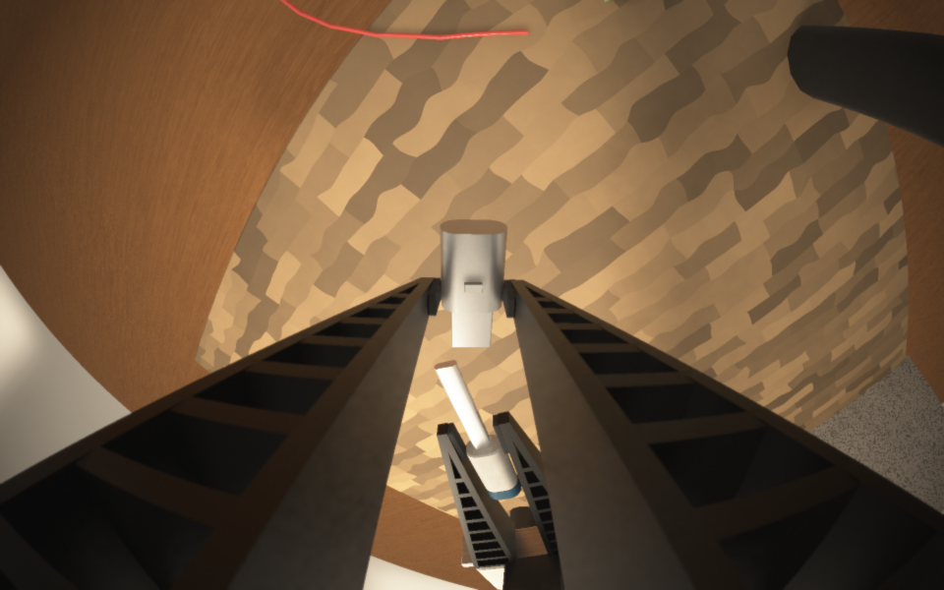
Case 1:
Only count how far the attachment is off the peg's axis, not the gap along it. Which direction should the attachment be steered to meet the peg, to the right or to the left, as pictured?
It should be steered to the left.
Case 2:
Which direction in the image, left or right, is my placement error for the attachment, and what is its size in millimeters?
Right, 10.5 mm
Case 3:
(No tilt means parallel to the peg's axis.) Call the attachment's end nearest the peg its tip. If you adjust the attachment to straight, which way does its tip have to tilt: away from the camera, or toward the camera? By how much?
Toward the camera, 7 degrees
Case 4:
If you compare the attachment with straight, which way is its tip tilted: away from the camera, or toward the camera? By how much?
Away from the camera, 7 degrees
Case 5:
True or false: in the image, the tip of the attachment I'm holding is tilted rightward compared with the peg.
False
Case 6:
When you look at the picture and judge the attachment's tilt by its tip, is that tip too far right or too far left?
The tip is too far left.
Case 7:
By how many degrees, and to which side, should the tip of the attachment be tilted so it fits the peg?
17° to the right
